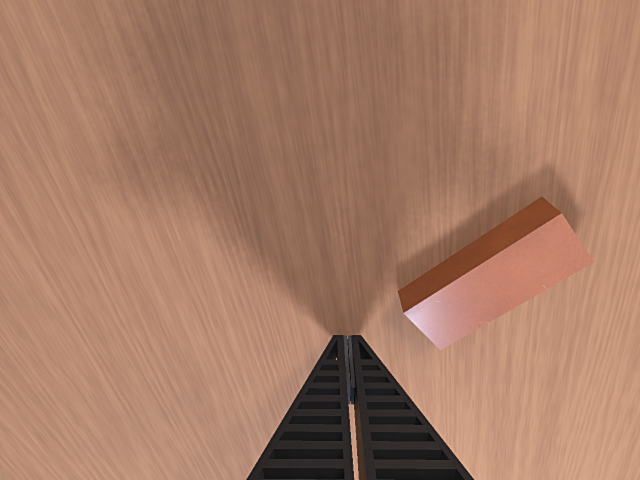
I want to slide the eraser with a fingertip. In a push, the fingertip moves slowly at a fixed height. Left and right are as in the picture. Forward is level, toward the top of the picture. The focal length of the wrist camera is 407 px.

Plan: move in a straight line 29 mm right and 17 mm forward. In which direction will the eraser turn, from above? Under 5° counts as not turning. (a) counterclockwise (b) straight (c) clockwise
b

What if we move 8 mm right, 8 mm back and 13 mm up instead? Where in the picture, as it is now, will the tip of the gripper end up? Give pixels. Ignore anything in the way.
[367, 383]
